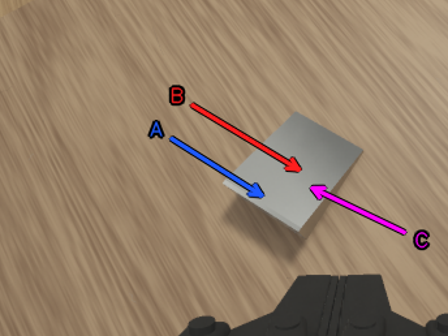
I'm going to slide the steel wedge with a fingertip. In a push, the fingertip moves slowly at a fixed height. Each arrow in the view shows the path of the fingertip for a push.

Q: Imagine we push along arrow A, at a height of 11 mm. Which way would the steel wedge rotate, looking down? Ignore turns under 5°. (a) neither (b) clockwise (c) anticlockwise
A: c
